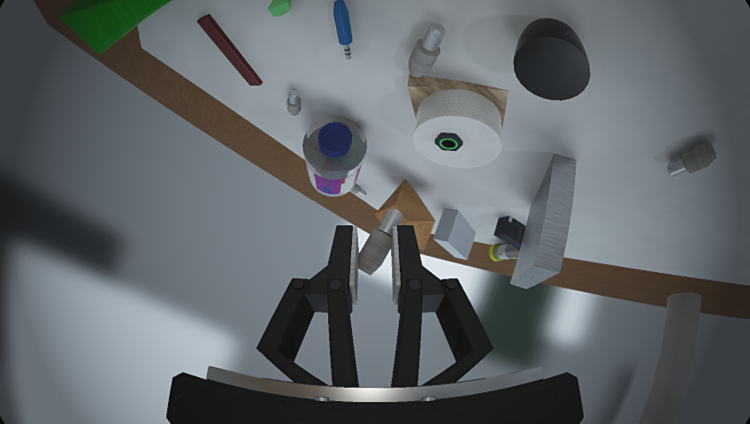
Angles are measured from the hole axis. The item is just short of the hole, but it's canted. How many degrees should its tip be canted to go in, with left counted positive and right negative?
+16.9°
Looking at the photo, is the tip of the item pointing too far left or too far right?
It's pointing too far right.
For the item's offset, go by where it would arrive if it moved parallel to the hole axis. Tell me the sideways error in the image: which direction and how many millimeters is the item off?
Left, 22 mm
